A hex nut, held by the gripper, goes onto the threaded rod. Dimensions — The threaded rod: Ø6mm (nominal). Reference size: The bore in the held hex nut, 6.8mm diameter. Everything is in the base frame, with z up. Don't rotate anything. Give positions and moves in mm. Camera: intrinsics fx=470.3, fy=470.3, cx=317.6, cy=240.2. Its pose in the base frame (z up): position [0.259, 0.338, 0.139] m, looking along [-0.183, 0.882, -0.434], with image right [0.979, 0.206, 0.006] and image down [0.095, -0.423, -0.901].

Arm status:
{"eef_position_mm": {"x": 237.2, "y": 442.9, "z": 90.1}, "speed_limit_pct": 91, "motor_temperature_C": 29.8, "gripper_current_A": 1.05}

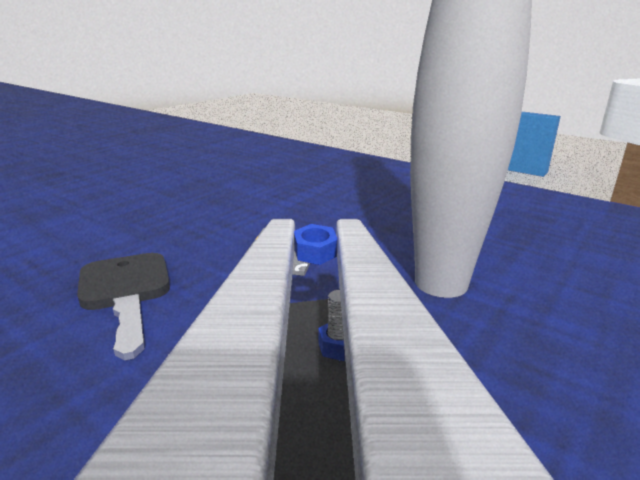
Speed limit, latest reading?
91%
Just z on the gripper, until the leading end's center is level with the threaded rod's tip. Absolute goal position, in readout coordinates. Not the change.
{"x": 237.2, "y": 442.9, "z": 79.6}
